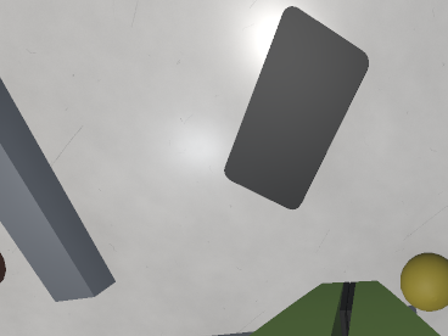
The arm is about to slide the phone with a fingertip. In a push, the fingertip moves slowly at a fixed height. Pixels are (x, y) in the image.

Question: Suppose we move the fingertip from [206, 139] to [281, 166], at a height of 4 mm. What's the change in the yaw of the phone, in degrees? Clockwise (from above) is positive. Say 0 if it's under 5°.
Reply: -30
